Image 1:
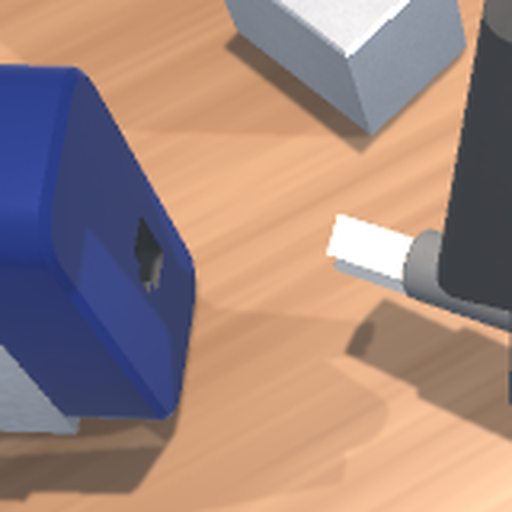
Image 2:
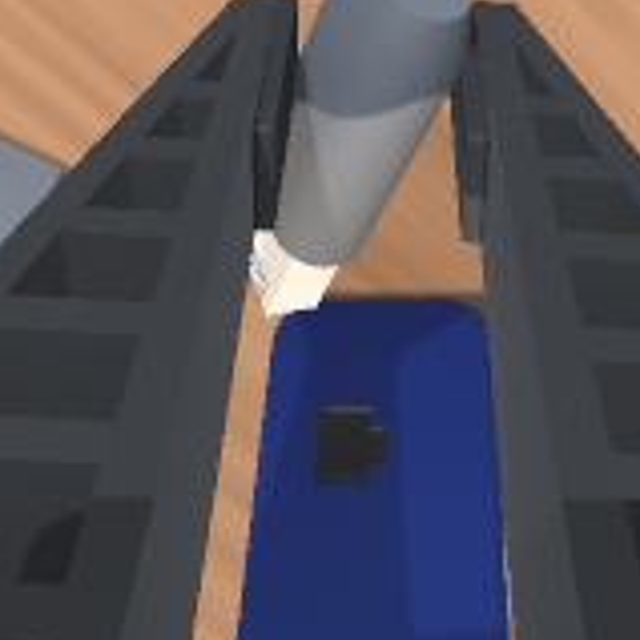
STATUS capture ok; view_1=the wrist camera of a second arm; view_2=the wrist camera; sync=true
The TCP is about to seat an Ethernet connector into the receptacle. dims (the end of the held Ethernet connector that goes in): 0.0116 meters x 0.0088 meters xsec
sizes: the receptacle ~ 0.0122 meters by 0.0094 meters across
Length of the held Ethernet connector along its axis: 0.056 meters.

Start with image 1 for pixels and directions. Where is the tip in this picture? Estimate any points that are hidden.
(350, 238)
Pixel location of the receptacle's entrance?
(148, 253)
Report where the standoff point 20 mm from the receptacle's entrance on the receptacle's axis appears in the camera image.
(274, 257)
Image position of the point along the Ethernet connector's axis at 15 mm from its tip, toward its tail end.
(428, 265)
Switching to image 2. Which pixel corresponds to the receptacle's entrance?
(343, 444)
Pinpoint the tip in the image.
(276, 269)
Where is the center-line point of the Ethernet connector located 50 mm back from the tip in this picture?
(403, 8)
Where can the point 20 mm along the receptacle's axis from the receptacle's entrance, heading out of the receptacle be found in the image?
(327, 346)
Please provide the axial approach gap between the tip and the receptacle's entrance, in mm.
31 mm
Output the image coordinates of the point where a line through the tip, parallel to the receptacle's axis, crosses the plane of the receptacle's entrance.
(304, 427)
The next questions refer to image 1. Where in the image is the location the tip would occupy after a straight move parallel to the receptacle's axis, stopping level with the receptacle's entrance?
(158, 231)
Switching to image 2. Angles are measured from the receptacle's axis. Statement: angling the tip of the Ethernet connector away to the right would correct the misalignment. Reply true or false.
true
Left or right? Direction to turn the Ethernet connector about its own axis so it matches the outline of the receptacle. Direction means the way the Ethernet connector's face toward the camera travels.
left
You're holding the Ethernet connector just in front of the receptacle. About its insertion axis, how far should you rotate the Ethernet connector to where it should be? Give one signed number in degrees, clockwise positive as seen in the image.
+24°
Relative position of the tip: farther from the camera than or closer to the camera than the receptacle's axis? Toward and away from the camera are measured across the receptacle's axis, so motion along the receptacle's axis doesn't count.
farther
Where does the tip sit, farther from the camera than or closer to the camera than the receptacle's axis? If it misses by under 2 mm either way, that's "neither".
farther
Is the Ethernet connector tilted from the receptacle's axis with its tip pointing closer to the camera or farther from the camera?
farther
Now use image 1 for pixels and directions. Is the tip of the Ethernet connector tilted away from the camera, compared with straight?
Yes
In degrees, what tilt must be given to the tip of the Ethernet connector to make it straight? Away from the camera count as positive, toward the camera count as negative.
-20°
